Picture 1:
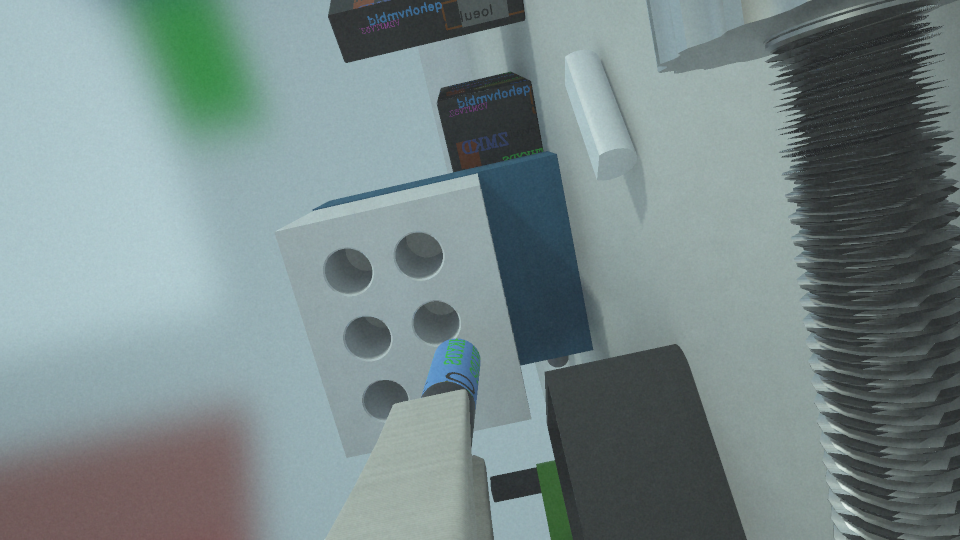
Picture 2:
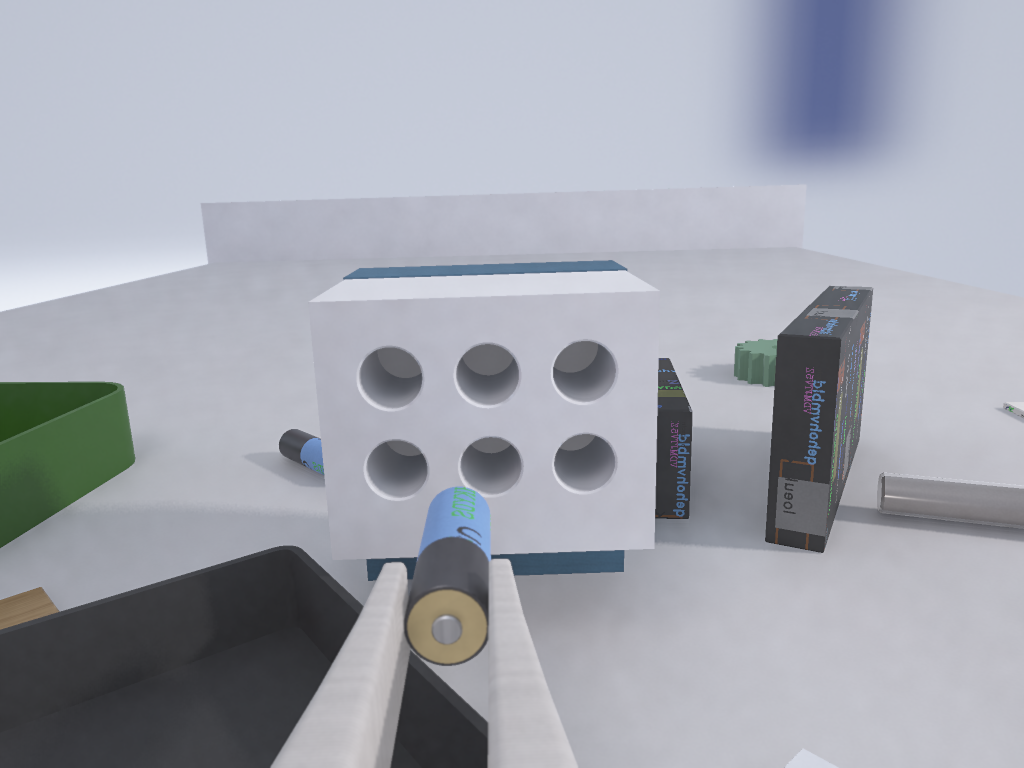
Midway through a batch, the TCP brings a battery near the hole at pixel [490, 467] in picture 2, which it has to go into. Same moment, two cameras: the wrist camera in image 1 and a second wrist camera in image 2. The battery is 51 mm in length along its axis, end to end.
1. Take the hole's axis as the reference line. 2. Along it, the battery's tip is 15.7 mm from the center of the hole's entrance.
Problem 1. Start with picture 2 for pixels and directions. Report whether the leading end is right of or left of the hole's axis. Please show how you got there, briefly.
Leading end at (459, 515), hole at (490, 467)
Gap along the axis ≈ 15.7 mm
Pushed straight in, it lands at (461, 489)
Its miss has a component of 28.2 px left
Scale that way ≈ 4.05 px/mm
Offset = 28.2 / 4.05 = 7.0 mm
Final answer: left

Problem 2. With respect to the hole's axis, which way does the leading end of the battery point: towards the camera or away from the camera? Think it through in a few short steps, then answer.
If it were straight, the battery would be seen about 24° from end-on
It's seen about 21° from end-on
Its tail end leans 24 - 21 = 3° towards the camera, so its leading end points away from the camera
Final answer: away

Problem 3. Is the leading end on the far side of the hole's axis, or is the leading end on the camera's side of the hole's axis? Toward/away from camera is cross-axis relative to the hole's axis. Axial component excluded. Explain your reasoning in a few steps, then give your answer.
Picture 2: leading end at (459, 515), hole at (490, 467)
Picture 1: leading end at (457, 360), hole at (436, 323)
Let g be the gap along the axis, d the offset away from picture 2's camera, and s the offset to the right in picture 2
s ≈ -6.9 mm
In picture 2 it looks 11.0 mm out along the axis: 0.35 g + 0.93 d + 0.05 s = 11.0
In picture 1 it looks 9.7 mm out along the axis: 0.34 g - 0.29 d - 0.89 s = 9.7
Solving: g = 15.8 mm, d = 6.3 mm
Final answer: far side
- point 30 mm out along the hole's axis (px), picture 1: (429, 360)
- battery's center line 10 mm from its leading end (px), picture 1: (454, 374)
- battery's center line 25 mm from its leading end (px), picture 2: (454, 562)
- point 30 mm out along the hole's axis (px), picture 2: (491, 518)
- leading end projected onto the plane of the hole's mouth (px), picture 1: (458, 340)
